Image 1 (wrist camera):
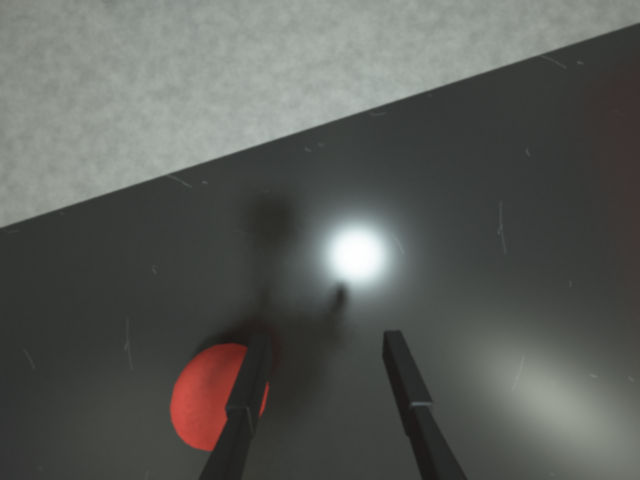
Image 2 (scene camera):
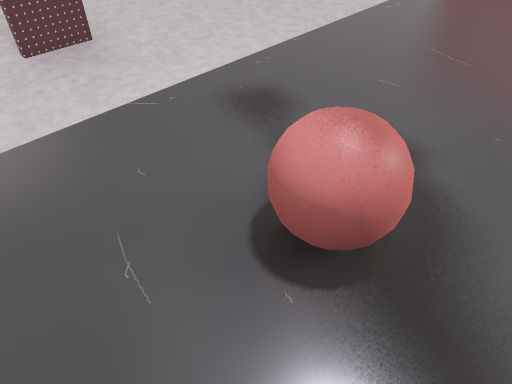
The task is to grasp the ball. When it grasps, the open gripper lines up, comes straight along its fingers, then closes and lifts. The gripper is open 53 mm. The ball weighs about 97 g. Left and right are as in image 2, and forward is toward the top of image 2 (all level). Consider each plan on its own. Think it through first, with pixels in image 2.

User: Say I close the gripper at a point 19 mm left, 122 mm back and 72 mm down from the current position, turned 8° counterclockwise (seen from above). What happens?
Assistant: Open fingertips: (351, 256) and (429, 201)
Their height above the table: 30 mm
Way in: clear.
The fingers overlap it by 12 mm from their tips.
They only catch its edge, so the first finger pushes it aside.
Answer: A finger catches its edge, and pushes it aside.

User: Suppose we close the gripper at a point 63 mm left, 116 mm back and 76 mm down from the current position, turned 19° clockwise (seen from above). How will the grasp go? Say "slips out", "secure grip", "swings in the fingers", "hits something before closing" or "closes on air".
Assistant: Open fingertips: (232, 227) and (346, 213)
Their height above the table: 27 mm
Way in: a finger hits the ball at (367, 161).
Answer: hits something before closing
